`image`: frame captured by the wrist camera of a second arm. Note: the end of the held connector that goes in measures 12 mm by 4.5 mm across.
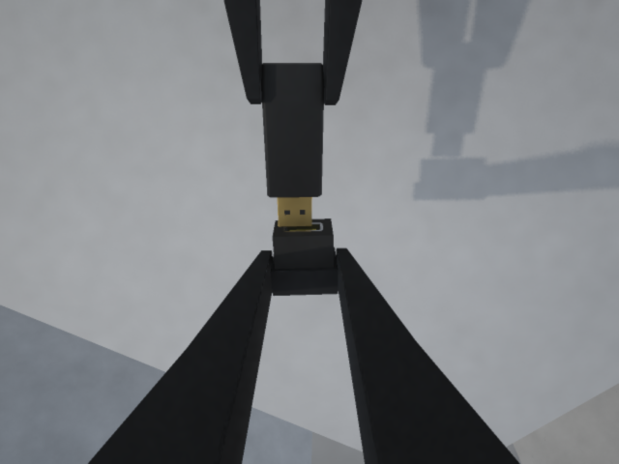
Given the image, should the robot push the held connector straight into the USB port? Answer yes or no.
No. Roll the held connector 2° clockwise, as seen from its rear end. Shift the held connector 3 mm right and 1 mm to the near side. Then guide it straight in.
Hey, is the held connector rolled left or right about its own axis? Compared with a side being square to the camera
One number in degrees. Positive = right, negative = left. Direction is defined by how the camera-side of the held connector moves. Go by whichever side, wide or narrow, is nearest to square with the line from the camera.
0
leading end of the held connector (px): [295, 223]
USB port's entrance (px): [303, 227]
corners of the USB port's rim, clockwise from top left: [285, 224], [320, 223], [320, 229], [285, 231]
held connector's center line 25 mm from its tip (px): [293, 156]
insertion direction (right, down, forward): [0.03, 0.90, 0.44]
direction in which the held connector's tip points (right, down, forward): [-0.01, 0.89, 0.46]
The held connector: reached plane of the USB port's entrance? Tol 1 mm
yes
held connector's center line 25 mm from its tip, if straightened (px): [291, 155]
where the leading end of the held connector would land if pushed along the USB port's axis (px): [295, 226]
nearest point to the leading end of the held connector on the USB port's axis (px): [302, 225]
